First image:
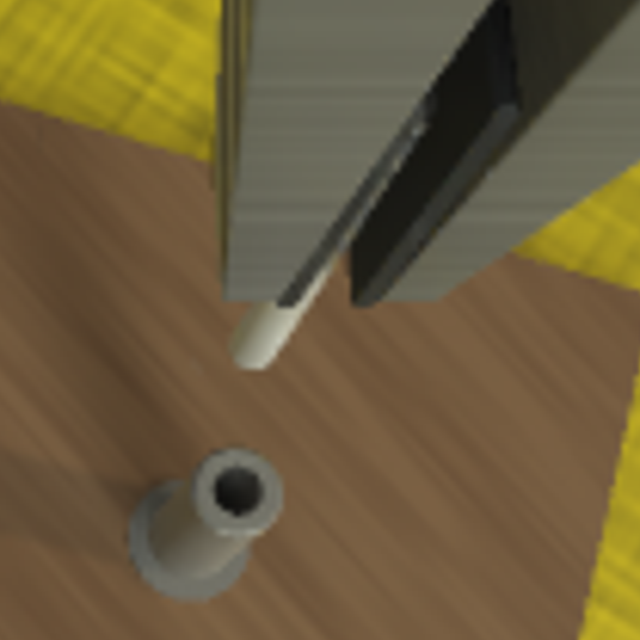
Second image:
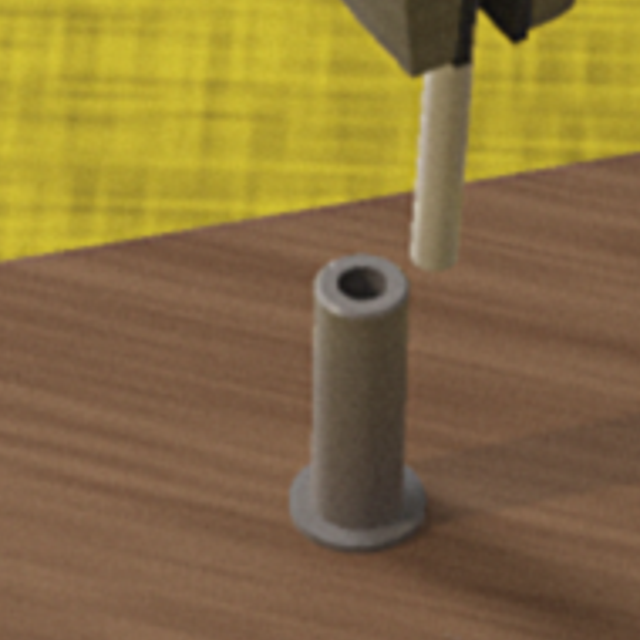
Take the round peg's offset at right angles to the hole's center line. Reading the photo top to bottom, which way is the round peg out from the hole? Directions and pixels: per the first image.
Toward the top
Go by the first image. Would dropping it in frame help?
Yes
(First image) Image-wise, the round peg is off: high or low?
High
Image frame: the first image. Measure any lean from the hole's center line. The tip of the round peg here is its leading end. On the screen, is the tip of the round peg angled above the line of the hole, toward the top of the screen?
No
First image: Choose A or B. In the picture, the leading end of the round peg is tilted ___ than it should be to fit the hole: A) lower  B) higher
A
